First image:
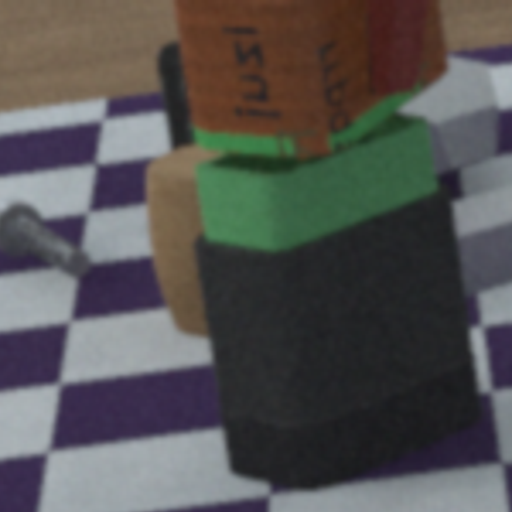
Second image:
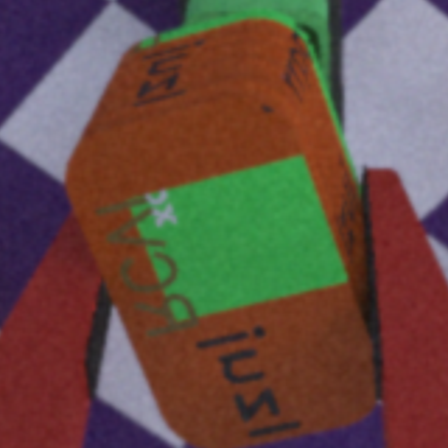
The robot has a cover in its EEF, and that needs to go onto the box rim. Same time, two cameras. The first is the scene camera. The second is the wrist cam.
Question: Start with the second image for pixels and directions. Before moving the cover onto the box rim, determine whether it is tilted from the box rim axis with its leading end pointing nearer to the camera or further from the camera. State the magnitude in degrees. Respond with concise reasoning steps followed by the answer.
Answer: Leading end at (250, 167)
20 mm back along its center line: (229, 268)
If it were straight, that would be at (242, 277)
The difference has a component of 7.6 px nearer to the camera
At about 7.87 px/mm, that's 7.6 / 7.87 = 1.0 mm
Its back end leans asin(1.0 / 20) = 3° that way, so its leading end points further from the camera
Answer: Further, 3 degrees
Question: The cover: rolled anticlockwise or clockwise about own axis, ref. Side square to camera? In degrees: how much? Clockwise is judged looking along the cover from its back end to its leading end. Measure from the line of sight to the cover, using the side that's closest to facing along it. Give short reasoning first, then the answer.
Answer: Across its leading end, its midline runs from (157, 190) to (346, 142)
Square to the camera, that would run from (152, 145) to (349, 189)
So it's rolled about 30° anticlockwise
Answer: Anticlockwise, 30 degrees
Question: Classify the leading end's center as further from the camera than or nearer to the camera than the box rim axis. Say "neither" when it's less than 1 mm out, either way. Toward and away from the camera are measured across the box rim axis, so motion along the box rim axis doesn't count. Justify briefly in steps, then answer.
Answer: The second image: leading end at (250, 167), box rim at (260, 128)
The first image: leading end at (324, 106), box rim at (311, 142)
Let g be the gap along the axis, d the offset away from the second image's camera, and s the offset to the right in the second image
s ≈ -0.9 mm
In the second image it looks 4.7 mm out along the axis: 0.53 g + 0.85 d = 4.7
In the first image it looks 4.8 mm out along the axis: 0.97 g + 0.14 d + 0.2 s = 4.8
Solving: g = 4.8 mm, d = 2.6 mm
Answer: Further
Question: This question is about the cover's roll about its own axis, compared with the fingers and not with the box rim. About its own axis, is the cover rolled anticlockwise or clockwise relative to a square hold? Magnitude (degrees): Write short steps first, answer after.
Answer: Across its leading end, its midline runs from (157, 190) to (346, 142)
Square in the fingers, that would run from (151, 164) to (351, 170)
So it's rolled about 18° anticlockwise
Answer: Anticlockwise, 18 degrees
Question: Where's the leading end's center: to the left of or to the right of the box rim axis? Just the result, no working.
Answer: Left
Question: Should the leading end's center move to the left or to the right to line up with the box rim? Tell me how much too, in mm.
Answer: Right, 0.9 mm
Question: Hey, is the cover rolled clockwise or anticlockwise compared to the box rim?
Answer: Anticlockwise
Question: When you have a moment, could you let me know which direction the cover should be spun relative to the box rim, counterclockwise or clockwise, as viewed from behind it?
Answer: Clockwise
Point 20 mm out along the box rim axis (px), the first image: (290, 5)
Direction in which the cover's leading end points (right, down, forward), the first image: [0.11, 0.86, 0.49]
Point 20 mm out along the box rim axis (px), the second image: (254, 229)
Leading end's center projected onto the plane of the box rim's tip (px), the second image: (252, 145)
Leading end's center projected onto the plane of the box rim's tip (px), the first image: (329, 138)
